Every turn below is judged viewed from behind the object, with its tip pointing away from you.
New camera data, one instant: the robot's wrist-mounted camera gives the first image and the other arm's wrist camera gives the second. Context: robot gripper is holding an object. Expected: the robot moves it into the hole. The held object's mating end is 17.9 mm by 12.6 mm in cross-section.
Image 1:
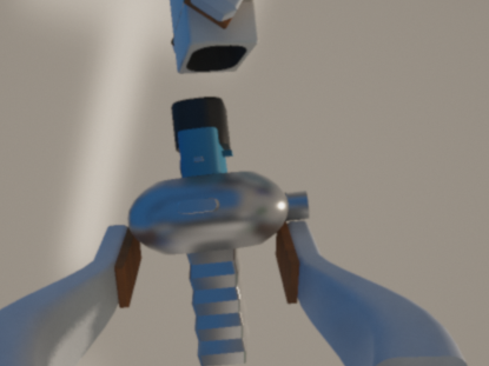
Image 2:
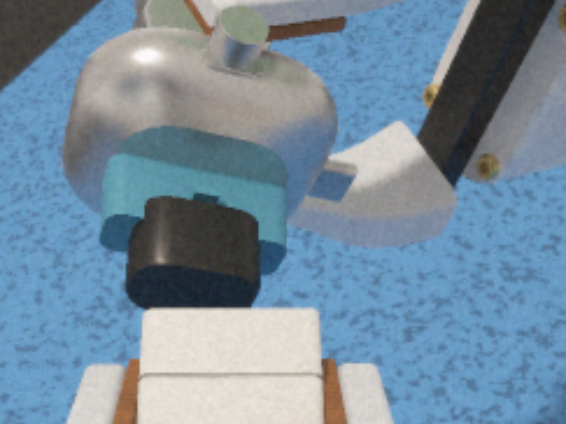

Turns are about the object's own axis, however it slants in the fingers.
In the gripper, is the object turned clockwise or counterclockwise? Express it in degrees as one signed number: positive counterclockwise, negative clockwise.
6
